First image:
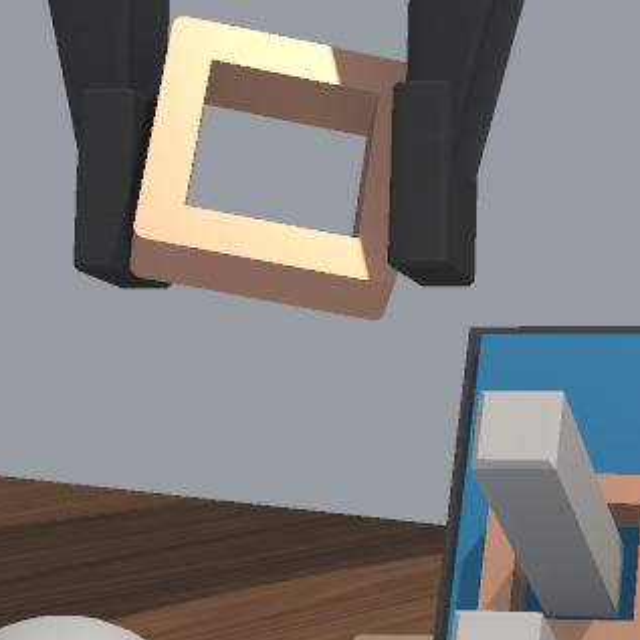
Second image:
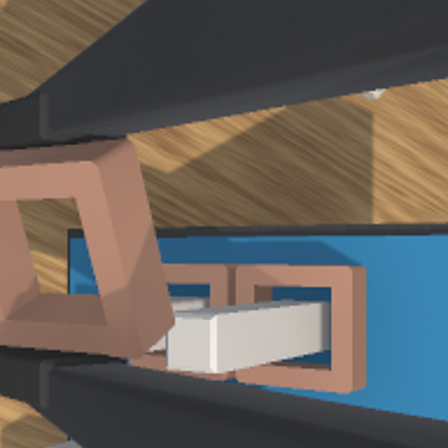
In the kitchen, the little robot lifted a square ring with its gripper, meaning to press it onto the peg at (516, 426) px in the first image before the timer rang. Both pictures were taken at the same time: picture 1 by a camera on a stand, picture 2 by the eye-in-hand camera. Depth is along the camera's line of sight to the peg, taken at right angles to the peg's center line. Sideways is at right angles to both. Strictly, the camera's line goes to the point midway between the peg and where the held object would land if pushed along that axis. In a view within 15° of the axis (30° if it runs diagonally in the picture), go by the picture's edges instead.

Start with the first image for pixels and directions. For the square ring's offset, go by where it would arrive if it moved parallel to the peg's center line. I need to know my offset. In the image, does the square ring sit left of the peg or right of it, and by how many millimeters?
Left of it, 11.8 mm
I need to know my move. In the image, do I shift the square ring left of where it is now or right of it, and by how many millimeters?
Right of it, 11.8 mm
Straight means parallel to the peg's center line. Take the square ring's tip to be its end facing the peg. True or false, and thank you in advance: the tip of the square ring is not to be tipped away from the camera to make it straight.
True
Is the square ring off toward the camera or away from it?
away
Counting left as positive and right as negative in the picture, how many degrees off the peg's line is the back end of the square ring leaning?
-20°
